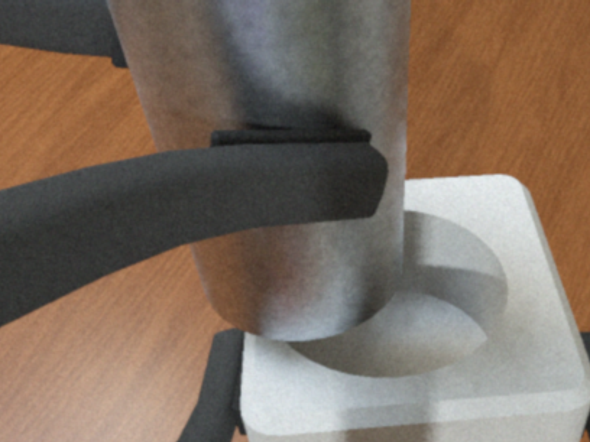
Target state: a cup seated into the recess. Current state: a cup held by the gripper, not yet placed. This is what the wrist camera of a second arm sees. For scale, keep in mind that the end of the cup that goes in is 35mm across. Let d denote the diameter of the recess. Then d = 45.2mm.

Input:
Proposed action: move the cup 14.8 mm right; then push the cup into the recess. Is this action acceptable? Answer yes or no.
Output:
Yes. It's already straight, so go ahead.

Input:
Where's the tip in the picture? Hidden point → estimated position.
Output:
[303, 267]

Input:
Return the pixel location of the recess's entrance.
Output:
[386, 284]

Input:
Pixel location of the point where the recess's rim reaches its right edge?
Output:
[505, 274]

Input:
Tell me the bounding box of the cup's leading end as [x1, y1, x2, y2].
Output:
[203, 206, 402, 340]

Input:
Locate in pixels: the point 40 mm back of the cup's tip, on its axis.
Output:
[271, 49]

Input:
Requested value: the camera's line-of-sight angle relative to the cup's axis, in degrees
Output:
48°

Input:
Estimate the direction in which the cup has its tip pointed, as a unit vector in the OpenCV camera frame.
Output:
[-0.01, 0.66, 0.75]

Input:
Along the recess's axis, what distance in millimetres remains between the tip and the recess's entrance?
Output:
6.4 mm

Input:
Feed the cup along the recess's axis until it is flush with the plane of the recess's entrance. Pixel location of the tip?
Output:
[307, 293]
